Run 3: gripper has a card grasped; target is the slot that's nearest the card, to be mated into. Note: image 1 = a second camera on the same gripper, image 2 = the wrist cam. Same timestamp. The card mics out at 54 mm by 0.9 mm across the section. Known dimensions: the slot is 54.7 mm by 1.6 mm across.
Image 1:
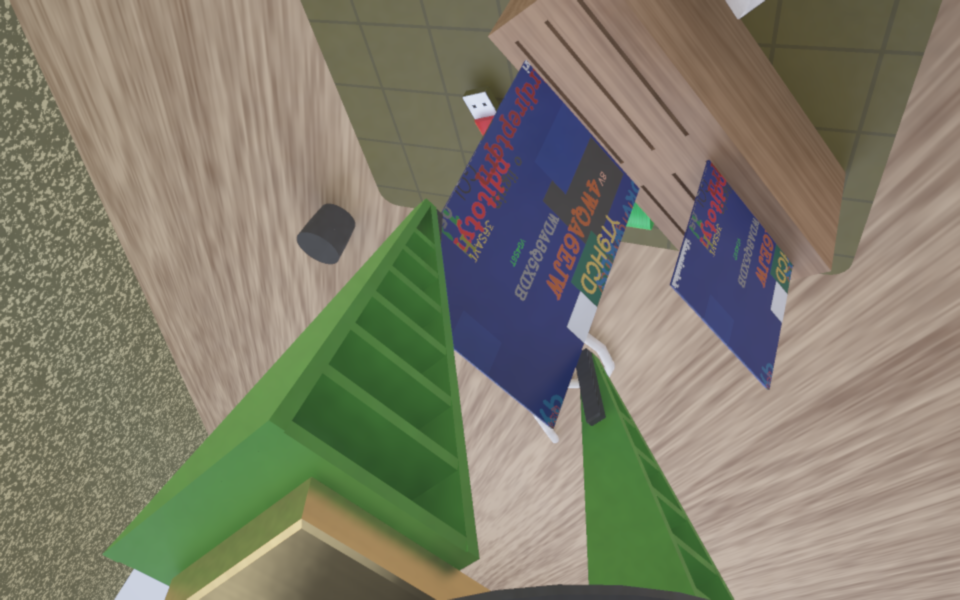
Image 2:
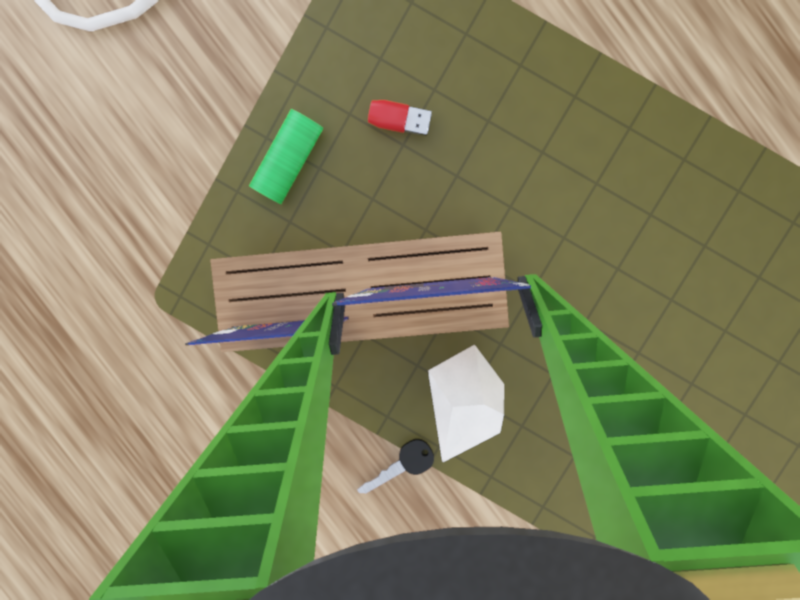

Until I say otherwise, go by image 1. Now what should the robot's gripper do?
It's lined up and straight, so slide it straight in.
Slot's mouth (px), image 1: [602, 88]
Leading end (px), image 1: [585, 127]
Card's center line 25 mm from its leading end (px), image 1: [559, 187]
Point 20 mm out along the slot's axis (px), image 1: [583, 131]
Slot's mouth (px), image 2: [430, 282]
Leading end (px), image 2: [430, 283]
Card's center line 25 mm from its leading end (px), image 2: [430, 286]
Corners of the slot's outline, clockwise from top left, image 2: [371, 285], [488, 275], [489, 278], [372, 289]
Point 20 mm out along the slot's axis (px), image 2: [430, 284]
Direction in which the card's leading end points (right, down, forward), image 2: [0.05, -0.06, 1.00]
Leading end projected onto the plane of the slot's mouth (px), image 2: [430, 282]
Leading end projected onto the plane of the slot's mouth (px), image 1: [602, 88]

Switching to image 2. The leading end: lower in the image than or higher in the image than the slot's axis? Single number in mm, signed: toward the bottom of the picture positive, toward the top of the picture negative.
0.0

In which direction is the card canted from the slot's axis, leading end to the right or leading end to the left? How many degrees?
0°
